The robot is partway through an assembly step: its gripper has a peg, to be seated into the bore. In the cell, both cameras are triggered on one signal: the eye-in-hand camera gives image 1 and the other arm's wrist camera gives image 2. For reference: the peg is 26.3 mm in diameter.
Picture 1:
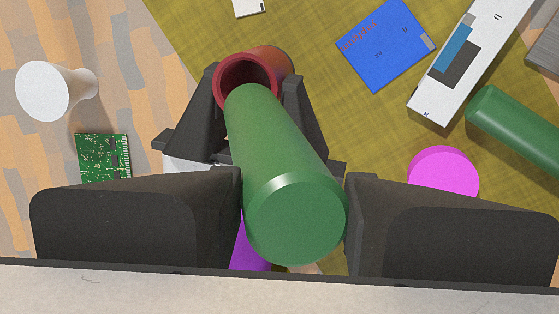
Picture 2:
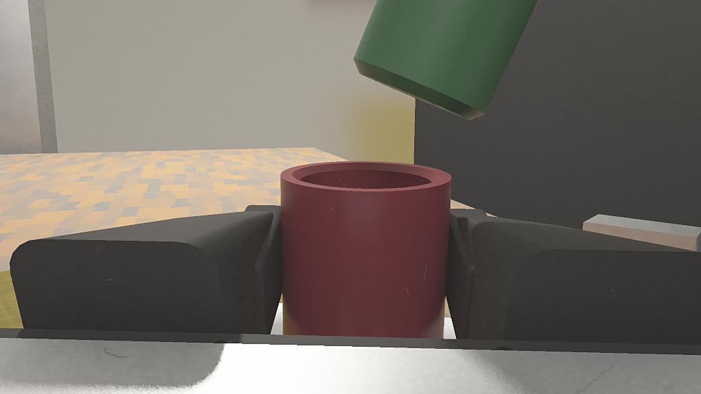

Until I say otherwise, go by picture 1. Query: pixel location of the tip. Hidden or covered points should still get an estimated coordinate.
(251, 109)
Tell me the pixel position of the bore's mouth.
(244, 87)
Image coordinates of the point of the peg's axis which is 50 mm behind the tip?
(265, 142)
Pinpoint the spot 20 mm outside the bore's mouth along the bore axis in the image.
(231, 94)
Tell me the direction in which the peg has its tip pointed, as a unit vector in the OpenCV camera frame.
[-0.16, -0.34, 0.92]
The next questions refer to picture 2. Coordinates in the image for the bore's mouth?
(365, 173)
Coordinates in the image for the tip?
(414, 96)
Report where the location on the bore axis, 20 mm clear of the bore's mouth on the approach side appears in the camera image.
(367, 73)
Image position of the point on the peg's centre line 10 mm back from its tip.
(436, 45)
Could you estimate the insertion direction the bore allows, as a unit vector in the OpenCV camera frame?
[-0.01, 0.98, 0.22]
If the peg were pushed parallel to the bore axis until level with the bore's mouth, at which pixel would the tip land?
(411, 180)
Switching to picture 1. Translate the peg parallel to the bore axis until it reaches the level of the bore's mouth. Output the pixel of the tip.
(259, 103)
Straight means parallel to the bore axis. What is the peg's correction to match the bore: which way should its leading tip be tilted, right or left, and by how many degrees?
Right, 22 degrees
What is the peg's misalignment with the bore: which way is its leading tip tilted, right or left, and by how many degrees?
Left, 22 degrees
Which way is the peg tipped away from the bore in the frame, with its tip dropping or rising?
rising
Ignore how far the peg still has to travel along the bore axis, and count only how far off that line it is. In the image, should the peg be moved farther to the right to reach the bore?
No
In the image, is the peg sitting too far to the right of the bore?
Yes
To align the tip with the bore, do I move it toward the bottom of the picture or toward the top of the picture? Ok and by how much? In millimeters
up, 7.8 mm
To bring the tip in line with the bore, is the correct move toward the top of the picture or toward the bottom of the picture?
up
